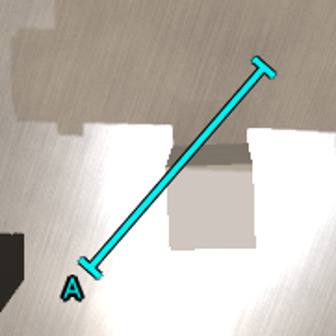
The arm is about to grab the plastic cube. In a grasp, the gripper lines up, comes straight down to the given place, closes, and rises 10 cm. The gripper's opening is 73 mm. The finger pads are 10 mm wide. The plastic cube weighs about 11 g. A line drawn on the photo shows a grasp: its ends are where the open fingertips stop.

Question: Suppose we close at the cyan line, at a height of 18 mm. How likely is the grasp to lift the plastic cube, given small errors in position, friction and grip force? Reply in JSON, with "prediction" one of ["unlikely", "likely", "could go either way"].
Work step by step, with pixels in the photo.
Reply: Open fingertips: [90, 268] and [263, 67]
Way in: clear.
The fingers overlap it by 5 mm from their tips.
They only catch its edge, so the first finger pushes it aside.
Answer: {"prediction": "unlikely"}
